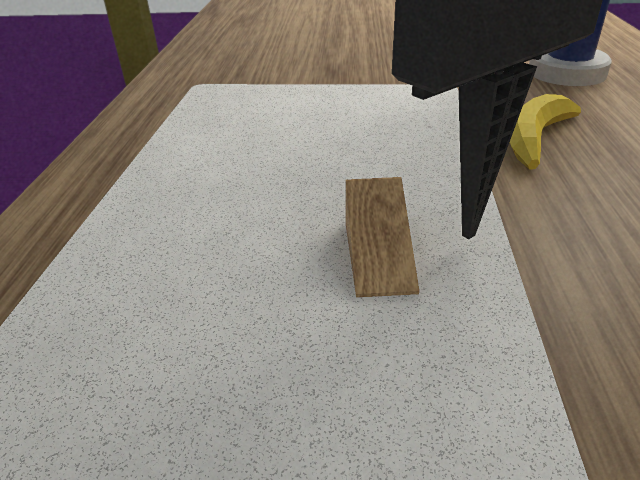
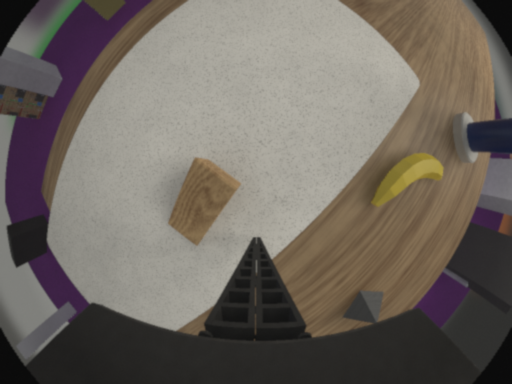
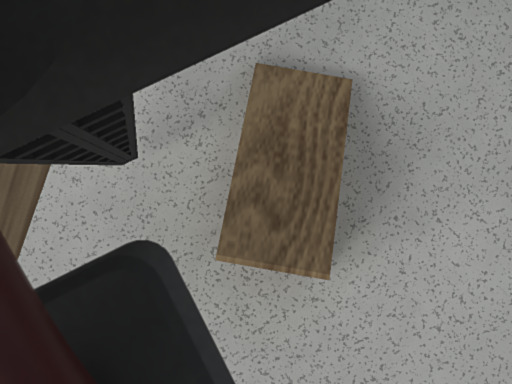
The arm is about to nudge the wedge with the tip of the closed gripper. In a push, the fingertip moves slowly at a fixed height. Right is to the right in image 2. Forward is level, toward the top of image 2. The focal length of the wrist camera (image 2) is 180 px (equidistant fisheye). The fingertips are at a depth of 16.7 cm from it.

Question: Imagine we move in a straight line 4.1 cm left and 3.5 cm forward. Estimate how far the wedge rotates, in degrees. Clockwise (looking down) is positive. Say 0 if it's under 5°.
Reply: 0

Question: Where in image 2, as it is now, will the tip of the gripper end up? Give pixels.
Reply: [211, 203]

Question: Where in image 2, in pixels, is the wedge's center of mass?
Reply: [204, 197]

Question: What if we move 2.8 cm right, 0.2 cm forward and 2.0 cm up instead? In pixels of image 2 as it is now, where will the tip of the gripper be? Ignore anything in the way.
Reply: [289, 245]

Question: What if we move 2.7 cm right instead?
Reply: [284, 239]

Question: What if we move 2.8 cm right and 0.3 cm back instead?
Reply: [286, 242]
